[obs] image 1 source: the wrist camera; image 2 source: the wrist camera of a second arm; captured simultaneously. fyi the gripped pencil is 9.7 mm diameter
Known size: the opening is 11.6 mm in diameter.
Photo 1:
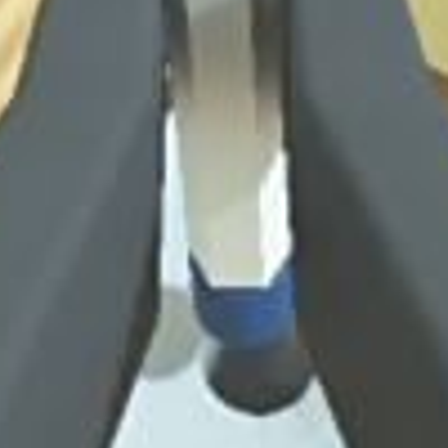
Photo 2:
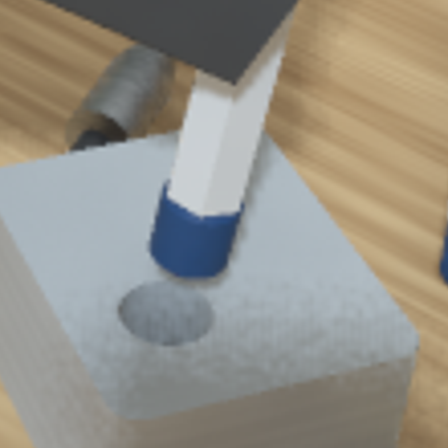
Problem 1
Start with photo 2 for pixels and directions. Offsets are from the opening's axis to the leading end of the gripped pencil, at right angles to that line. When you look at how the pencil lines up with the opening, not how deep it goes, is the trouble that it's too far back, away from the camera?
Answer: Yes

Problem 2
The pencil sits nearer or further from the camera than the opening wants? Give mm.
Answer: Further, 1.4 mm.

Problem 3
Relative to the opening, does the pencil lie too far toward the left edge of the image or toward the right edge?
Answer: It lies too far toward the right edge.
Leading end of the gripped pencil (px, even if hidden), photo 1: (243, 304)
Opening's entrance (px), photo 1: (258, 355)
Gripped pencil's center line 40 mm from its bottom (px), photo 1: (225, 46)
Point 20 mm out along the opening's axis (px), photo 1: (257, 265)
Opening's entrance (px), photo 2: (166, 313)
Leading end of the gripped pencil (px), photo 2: (186, 258)
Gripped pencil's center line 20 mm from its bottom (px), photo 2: (222, 125)
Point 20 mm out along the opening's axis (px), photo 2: (180, 185)
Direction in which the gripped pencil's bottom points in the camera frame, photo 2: [-0.12, 0.77, 0.63]
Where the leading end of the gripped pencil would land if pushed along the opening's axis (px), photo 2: (181, 307)
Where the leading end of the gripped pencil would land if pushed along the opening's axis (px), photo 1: (244, 338)

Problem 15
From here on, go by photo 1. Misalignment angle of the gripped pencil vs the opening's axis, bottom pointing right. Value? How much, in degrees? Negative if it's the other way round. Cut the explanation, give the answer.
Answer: +1

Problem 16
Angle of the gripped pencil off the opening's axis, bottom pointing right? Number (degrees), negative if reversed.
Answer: +1
